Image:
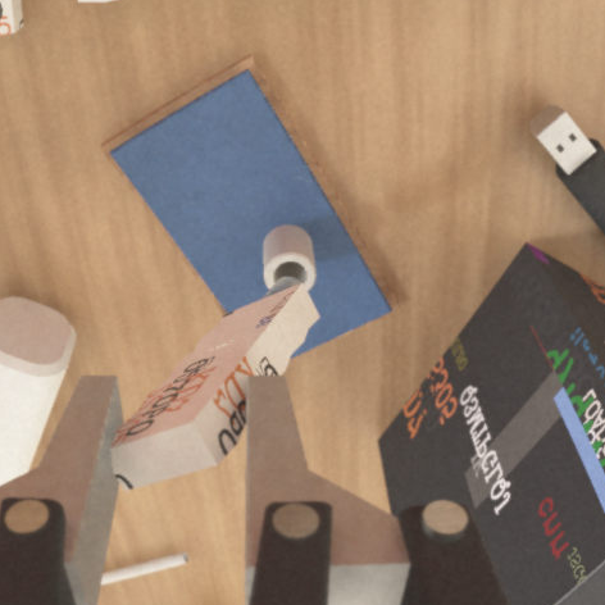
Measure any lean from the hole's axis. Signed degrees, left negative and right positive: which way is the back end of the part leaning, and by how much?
-18°
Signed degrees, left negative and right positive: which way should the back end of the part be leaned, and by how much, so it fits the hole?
+18°
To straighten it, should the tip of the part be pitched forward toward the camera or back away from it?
The tip should be pitched forward toward the camera.
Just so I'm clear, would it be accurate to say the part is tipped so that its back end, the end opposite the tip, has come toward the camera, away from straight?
Yes
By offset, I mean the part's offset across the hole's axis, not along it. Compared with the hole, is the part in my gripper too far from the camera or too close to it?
It's too close to the camera.
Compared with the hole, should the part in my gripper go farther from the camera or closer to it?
It should go farther from the camera.
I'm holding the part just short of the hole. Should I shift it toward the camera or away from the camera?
I should shift it away from the camera.
